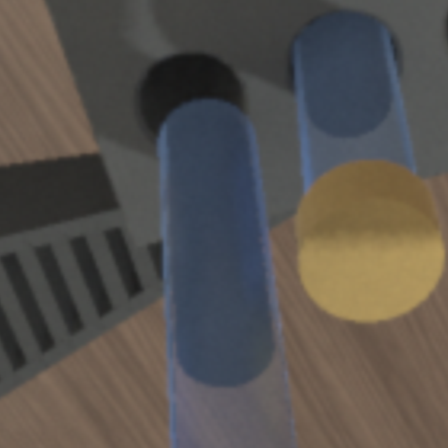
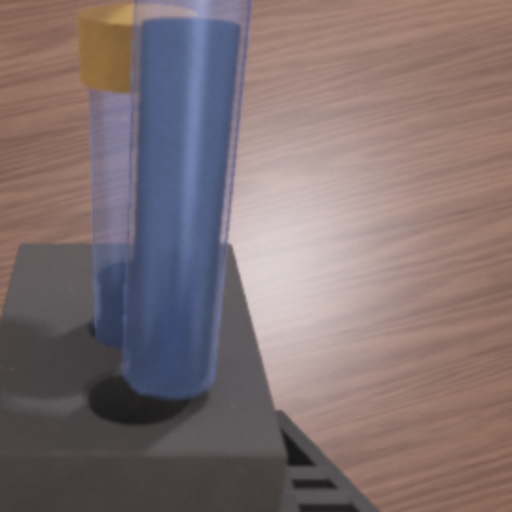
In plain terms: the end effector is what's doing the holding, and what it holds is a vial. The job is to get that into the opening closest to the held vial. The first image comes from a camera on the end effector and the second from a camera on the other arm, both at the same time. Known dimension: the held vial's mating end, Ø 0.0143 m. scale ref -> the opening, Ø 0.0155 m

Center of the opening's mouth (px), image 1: (191, 104)
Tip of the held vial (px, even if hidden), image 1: (207, 140)
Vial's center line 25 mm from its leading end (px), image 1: (215, 235)
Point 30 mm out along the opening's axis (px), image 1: (189, 214)
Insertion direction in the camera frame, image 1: [-0.01, -0.69, 0.73]
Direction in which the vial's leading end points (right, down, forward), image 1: [-0.05, -0.70, 0.71]
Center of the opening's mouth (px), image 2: (136, 394)
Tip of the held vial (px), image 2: (168, 379)
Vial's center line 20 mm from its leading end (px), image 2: (176, 256)
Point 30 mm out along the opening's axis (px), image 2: (137, 208)
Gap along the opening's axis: 2.2 mm
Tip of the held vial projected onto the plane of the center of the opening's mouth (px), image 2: (167, 391)
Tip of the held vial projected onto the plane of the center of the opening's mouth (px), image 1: (207, 132)
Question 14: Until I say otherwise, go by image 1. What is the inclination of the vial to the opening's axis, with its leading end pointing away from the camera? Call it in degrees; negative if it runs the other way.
-0.9
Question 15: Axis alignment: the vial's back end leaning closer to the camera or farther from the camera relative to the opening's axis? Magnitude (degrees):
0.9° farther
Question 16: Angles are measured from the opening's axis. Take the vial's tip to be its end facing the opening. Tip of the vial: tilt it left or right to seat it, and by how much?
Right by 2.7°
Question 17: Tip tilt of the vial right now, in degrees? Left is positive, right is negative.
+2.7°
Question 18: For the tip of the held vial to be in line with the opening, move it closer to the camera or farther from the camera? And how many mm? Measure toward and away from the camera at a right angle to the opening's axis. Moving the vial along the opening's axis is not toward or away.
4.5 mm closer
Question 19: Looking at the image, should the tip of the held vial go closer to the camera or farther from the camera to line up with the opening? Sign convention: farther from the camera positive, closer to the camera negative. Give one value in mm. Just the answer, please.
-4.5
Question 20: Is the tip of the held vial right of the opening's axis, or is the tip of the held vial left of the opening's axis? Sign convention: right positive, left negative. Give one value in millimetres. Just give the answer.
2.4
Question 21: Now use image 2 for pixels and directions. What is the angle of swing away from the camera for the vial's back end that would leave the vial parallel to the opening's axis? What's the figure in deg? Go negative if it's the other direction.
-2.4
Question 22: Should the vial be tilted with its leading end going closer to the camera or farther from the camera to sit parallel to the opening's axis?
Farther
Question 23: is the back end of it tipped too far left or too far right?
right
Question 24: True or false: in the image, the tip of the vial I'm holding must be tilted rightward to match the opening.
True
